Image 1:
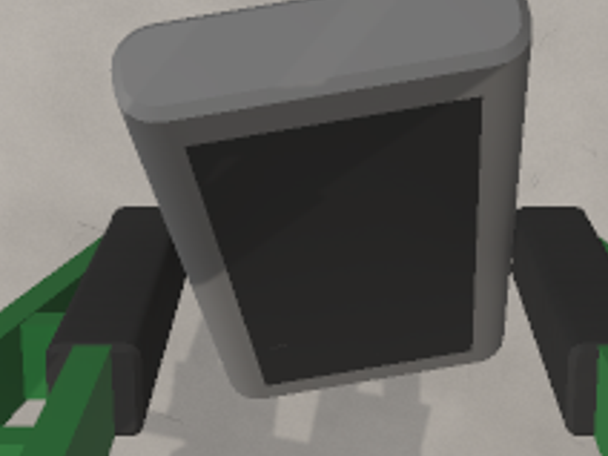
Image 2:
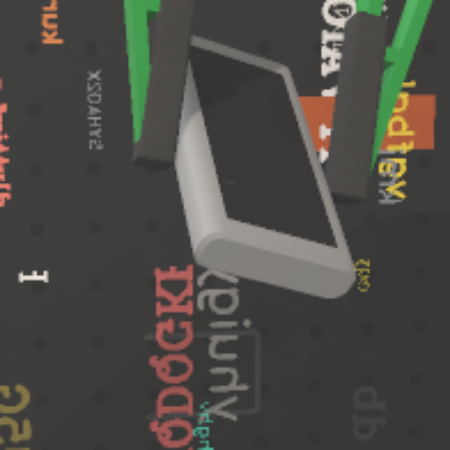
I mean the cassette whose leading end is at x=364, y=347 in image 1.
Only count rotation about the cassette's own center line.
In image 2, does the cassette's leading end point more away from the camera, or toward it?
Toward
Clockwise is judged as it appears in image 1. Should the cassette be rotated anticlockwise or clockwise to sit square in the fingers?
Clockwise
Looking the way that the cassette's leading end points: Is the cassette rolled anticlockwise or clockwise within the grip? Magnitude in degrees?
9 degrees anticlockwise
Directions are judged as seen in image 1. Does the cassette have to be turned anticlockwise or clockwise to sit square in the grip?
Clockwise
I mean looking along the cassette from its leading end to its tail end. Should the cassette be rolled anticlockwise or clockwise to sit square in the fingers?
Anticlockwise
